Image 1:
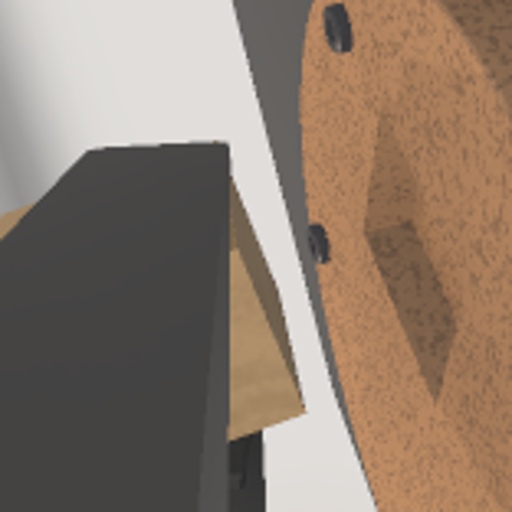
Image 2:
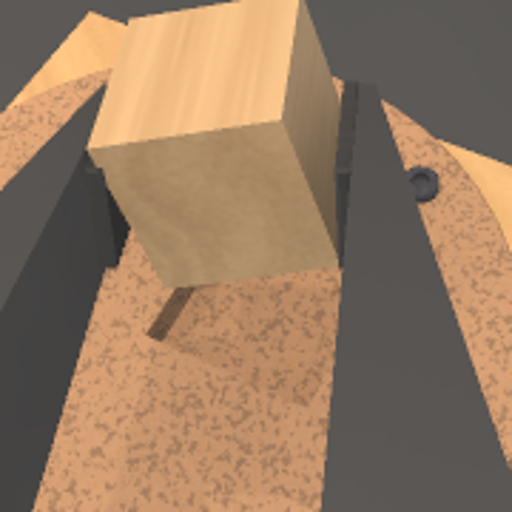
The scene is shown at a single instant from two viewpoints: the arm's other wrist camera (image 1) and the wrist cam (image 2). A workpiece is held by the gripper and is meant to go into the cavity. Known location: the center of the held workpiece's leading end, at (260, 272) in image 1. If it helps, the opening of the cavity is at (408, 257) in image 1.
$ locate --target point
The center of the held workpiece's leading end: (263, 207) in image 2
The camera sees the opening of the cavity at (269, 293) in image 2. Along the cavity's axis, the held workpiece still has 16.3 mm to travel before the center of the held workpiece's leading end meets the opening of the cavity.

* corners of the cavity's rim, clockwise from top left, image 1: (380, 103), (465, 289), (436, 407), (363, 232)
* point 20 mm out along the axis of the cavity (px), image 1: (237, 301)
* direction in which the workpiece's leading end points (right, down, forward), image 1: [0.94, -0.33, 0.03]
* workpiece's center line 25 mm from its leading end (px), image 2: (202, 72)
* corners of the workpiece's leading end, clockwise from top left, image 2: (195, 156), (352, 133), (341, 266), (165, 289)
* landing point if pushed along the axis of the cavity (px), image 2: (274, 268)
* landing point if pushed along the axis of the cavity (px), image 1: (396, 238)

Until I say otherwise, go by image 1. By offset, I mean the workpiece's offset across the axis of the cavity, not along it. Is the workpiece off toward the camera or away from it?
away

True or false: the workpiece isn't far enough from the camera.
False

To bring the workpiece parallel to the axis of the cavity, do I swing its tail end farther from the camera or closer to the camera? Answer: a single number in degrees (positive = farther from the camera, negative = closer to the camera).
-15

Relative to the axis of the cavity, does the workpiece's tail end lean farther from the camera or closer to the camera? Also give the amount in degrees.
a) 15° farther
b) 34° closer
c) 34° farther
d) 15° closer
a

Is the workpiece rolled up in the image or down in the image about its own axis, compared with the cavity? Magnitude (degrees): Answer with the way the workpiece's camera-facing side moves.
up, 24°

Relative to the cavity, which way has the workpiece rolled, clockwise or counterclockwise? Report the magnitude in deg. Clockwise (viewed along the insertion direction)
counterclockwise, 24°

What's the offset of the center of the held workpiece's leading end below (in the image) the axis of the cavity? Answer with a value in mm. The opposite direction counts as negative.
-2.4

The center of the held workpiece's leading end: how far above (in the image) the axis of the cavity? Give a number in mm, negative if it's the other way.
2.4
